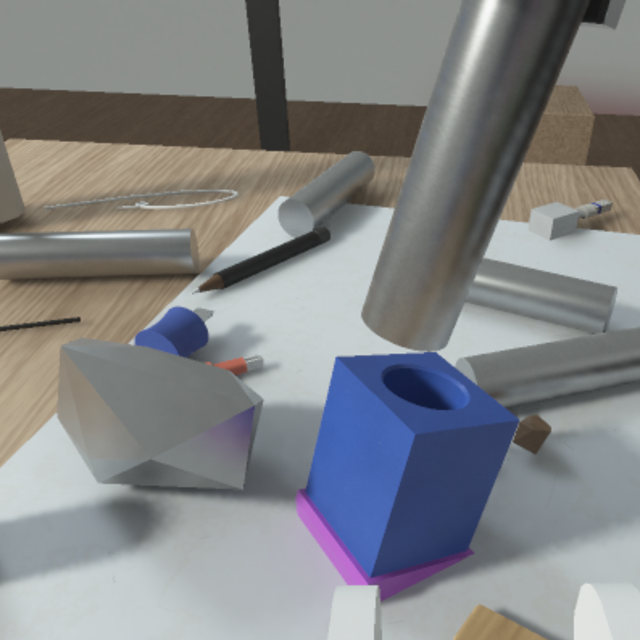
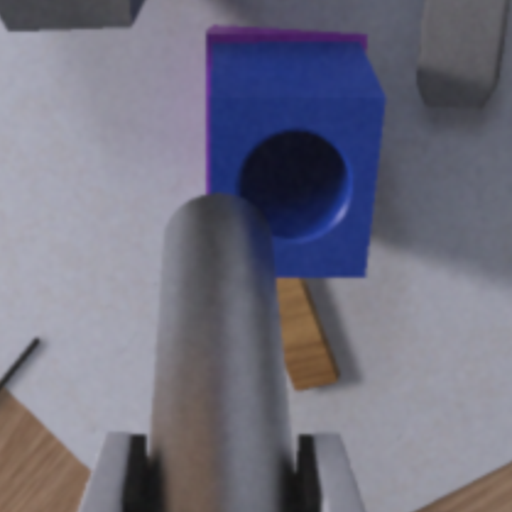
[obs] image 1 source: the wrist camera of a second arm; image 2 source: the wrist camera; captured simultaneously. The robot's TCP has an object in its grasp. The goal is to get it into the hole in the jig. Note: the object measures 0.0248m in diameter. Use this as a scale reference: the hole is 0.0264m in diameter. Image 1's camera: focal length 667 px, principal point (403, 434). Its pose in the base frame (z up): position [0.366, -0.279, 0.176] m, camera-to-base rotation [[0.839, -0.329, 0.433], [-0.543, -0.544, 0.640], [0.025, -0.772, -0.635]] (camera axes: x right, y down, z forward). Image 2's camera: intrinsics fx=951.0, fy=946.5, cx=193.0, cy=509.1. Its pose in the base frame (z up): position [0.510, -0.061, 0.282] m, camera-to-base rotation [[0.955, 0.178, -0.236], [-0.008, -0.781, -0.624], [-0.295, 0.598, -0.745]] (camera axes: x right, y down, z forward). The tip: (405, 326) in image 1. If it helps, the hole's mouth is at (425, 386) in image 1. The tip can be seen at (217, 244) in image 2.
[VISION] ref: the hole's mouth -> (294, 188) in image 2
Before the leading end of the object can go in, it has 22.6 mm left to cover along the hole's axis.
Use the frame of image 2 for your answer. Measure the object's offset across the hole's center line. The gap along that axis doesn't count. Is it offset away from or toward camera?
Away
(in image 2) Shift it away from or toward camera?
Toward
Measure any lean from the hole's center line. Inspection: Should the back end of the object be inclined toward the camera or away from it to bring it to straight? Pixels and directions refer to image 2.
The back end should be inclined 6° toward the camera.
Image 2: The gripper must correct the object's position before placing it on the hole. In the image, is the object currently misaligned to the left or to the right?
To the left
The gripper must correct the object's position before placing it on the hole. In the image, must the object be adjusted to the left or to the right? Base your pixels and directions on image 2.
To the right
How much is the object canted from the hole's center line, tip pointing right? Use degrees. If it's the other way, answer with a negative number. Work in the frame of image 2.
0
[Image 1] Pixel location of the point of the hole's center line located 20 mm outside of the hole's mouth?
(444, 326)
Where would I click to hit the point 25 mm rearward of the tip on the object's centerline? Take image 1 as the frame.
(437, 239)
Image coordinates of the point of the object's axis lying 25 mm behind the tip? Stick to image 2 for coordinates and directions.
(218, 304)
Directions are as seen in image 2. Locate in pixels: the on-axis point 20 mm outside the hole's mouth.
(299, 220)
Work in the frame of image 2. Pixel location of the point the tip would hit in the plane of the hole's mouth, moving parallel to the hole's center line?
(218, 207)
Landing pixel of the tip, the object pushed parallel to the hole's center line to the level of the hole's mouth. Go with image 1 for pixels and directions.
(385, 398)
